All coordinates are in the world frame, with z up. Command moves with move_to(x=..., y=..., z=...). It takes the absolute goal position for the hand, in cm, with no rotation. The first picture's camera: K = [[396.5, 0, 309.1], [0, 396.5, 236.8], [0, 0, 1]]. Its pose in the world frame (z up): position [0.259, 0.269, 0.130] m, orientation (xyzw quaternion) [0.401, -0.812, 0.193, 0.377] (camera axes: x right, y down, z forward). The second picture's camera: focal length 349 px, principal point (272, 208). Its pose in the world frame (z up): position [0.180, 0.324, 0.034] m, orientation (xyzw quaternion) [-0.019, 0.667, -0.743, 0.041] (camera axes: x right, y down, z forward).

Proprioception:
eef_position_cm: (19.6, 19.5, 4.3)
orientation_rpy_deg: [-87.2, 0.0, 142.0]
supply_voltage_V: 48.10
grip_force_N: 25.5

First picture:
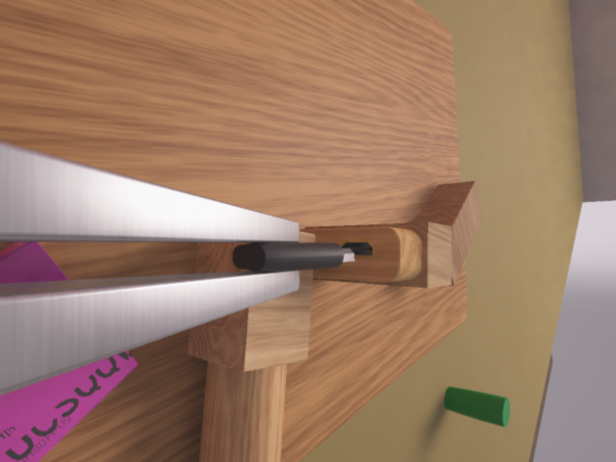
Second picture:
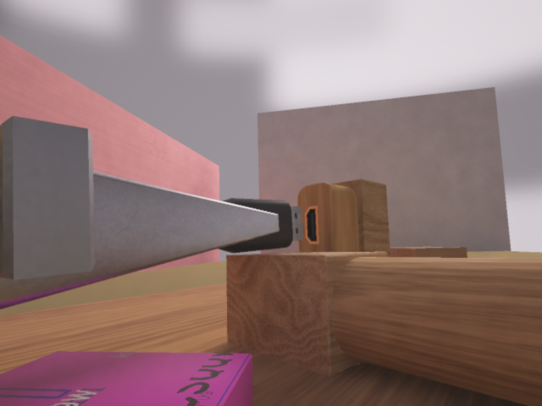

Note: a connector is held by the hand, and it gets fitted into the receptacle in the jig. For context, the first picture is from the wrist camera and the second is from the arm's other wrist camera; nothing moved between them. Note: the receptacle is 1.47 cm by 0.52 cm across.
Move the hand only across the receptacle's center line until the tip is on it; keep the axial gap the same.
move_to(x=19.8, y=19.3, z=4.3)

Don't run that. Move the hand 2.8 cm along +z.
move_to(x=19.6, y=19.5, z=7.1)

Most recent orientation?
[-87.2, 0.0, 142.0]
